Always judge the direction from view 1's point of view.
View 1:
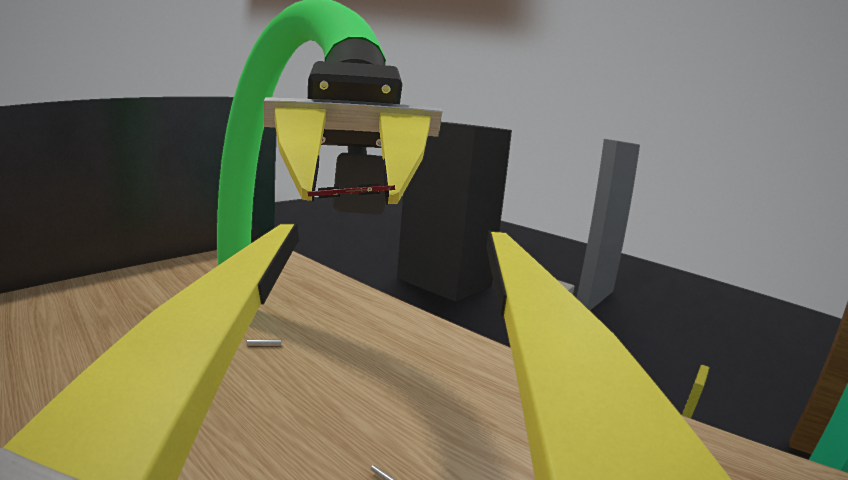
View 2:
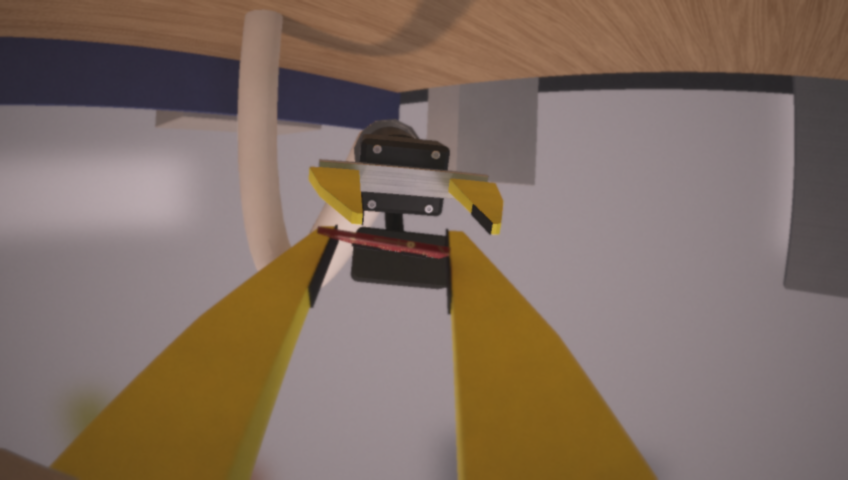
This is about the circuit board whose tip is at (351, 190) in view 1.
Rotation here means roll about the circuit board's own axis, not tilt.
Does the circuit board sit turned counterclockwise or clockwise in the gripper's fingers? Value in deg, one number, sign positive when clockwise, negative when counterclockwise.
-7
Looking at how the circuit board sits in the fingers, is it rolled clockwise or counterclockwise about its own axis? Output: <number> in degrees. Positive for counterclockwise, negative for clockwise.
7
